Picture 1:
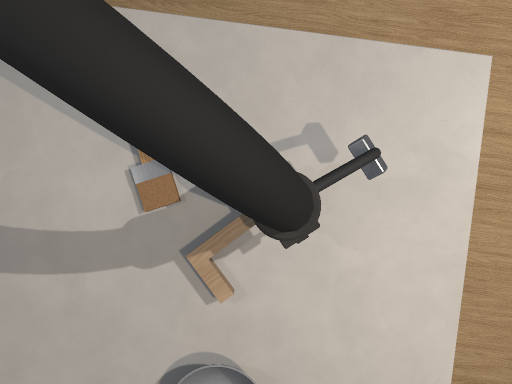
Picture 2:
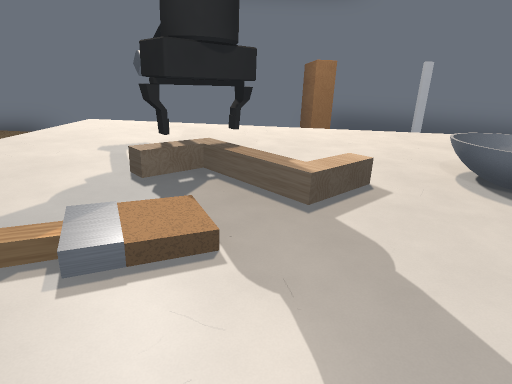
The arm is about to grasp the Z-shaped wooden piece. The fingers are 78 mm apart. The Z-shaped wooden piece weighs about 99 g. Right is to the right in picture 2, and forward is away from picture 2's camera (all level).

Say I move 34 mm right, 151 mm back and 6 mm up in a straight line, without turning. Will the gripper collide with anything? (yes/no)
no
